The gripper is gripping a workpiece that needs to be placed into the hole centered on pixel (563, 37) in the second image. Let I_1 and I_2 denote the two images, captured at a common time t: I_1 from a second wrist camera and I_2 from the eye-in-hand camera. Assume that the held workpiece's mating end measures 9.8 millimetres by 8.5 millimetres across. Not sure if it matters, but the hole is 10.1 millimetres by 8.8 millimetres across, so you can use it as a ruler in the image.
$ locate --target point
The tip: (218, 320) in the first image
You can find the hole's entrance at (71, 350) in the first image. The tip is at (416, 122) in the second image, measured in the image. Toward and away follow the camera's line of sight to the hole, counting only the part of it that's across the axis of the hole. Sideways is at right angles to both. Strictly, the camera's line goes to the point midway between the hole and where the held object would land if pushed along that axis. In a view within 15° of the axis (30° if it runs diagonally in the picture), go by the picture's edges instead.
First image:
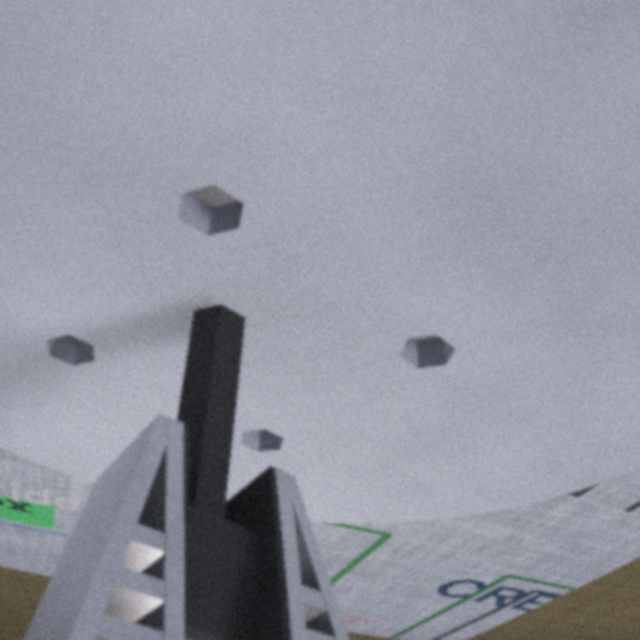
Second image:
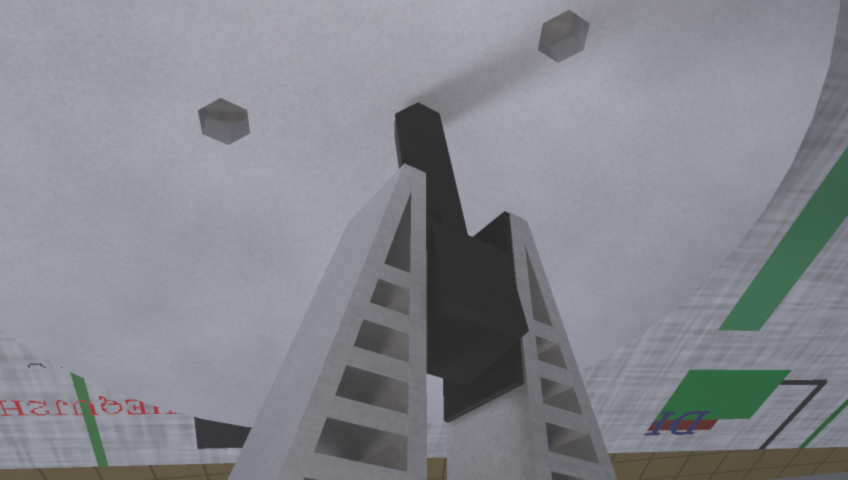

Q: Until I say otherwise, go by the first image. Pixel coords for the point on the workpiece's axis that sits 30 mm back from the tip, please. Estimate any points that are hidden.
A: (197, 481)

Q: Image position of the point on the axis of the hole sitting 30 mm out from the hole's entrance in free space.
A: (32, 495)

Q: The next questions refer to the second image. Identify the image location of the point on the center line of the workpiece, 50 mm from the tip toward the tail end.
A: (453, 326)

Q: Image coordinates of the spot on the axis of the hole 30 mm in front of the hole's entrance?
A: (621, 125)

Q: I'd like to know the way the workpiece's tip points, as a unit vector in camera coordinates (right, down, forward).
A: [-0.11, -0.69, 0.71]

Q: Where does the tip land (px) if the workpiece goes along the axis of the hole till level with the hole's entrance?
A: (415, 119)

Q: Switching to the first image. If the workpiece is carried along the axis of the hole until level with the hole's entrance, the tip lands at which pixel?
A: (219, 314)

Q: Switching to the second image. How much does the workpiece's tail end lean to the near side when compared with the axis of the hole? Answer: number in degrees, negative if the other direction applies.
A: -1.0

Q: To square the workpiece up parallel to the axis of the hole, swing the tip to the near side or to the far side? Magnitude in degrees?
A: far side, 1.0°

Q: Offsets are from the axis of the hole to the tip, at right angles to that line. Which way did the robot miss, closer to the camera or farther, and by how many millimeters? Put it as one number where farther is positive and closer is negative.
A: +3 mm

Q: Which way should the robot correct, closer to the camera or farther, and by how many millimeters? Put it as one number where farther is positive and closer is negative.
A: -3 mm

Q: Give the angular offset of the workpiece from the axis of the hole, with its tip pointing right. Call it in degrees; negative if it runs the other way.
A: 1.5

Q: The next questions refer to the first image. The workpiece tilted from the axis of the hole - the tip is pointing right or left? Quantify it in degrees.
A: left, 0.6°
